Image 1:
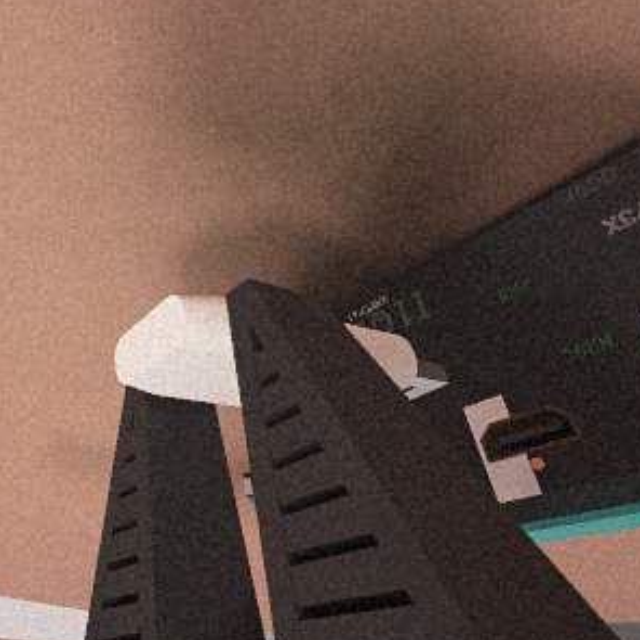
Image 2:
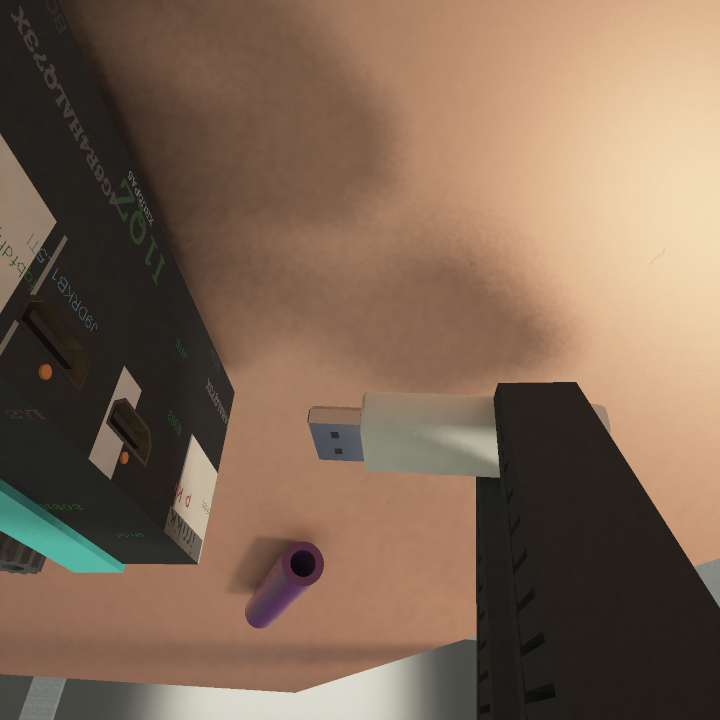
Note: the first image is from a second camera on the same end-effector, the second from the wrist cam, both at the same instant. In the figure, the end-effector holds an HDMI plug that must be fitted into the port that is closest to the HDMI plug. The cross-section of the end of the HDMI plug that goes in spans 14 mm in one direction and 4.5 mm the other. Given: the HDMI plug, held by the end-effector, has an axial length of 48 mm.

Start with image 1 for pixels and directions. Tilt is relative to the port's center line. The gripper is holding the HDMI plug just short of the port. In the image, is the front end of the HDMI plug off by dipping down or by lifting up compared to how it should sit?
up
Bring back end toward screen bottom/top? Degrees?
Toward screen top, 2.9°
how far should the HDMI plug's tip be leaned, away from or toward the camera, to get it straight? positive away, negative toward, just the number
-1.7°
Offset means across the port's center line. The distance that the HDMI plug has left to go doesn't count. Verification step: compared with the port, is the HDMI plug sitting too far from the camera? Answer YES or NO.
NO
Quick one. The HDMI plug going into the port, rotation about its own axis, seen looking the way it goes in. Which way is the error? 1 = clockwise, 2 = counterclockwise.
2
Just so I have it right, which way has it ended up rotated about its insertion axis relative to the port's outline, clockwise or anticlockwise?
Anticlockwise
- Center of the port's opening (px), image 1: (525, 432)
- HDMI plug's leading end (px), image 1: (404, 386)
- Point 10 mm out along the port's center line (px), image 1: (485, 423)
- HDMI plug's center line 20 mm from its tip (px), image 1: (307, 369)
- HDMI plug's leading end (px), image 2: (314, 430)
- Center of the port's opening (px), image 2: (132, 430)
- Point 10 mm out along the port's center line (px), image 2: (188, 429)
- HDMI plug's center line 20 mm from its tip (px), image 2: (427, 435)
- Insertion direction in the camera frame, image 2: [-1.00, 0.02, 0.06]
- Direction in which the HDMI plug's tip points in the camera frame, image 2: [-0.99, -0.03, 0.10]
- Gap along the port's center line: 32 mm
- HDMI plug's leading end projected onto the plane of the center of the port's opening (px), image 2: (141, 432)
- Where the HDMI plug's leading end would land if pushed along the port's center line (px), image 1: (539, 420)
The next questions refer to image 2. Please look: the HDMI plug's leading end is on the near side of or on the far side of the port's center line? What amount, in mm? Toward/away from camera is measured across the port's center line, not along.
3 mm to the far side
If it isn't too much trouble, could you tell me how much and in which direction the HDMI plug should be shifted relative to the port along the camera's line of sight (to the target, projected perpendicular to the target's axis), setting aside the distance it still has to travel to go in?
3 mm toward the camera
